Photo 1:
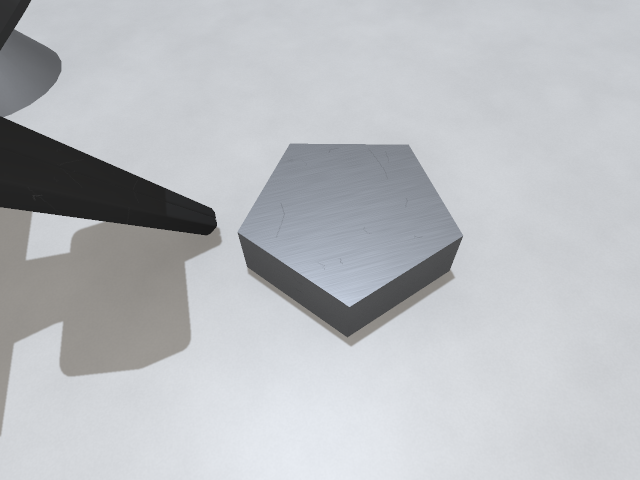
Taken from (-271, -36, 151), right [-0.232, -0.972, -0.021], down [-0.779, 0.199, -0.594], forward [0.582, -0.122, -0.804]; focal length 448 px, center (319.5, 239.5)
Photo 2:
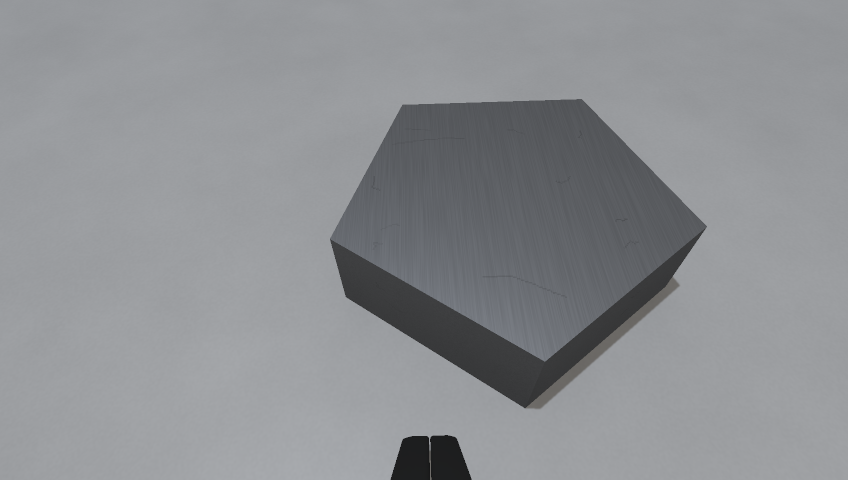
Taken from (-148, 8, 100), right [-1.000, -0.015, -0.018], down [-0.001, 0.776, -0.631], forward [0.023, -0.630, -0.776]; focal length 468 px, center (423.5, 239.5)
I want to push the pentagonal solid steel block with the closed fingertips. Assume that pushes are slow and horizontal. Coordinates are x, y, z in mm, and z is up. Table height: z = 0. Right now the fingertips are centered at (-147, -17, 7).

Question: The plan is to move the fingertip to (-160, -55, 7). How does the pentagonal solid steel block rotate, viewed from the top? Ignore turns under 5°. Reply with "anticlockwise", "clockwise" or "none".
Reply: none

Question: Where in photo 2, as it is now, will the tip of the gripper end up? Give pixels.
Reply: (485, 280)

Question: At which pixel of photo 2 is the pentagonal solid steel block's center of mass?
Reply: (504, 222)

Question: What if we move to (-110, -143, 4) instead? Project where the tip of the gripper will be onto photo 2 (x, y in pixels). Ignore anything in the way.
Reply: (332, 85)
